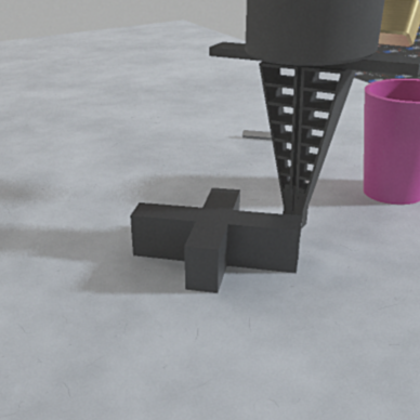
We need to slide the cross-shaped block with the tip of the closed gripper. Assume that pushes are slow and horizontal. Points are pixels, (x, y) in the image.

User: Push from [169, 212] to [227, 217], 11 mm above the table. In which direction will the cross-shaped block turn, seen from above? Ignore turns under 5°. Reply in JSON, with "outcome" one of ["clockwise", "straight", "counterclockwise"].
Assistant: {"outcome": "clockwise"}
